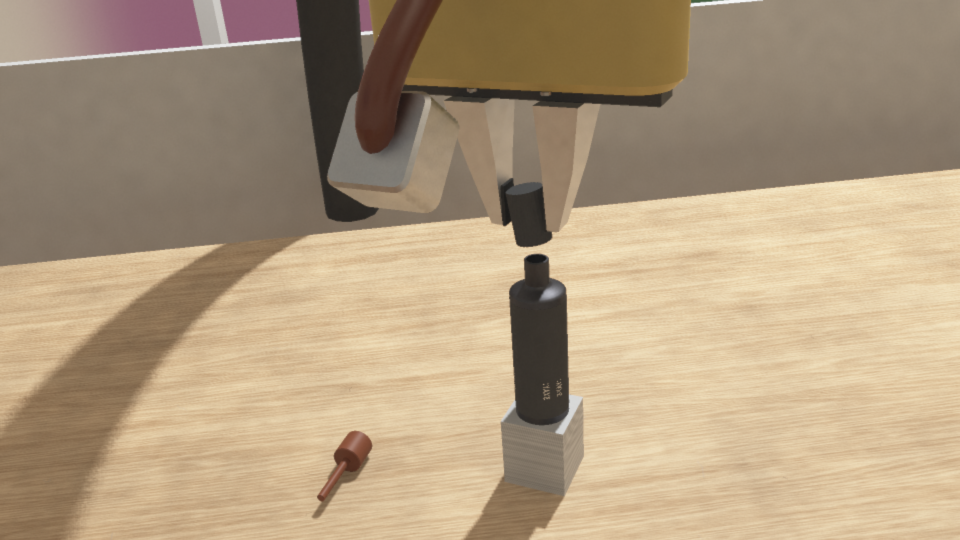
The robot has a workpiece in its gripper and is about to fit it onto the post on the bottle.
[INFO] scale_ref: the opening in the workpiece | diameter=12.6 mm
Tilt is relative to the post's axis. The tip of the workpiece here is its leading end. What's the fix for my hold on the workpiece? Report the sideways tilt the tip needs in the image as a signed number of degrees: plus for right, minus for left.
-8°
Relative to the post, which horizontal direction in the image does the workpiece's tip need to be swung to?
Left
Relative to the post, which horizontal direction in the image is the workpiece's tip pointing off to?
Right
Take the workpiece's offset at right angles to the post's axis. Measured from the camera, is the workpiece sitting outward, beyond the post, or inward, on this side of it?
Inward
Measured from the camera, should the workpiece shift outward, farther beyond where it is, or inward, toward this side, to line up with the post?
Outward
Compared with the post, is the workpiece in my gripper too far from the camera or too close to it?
It's too close to the camera.
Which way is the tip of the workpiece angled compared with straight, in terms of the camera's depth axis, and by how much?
Toward the camera, 4°
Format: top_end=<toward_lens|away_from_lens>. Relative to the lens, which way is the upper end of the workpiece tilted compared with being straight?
top_end=away_from_lens
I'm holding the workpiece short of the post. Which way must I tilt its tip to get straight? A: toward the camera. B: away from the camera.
B
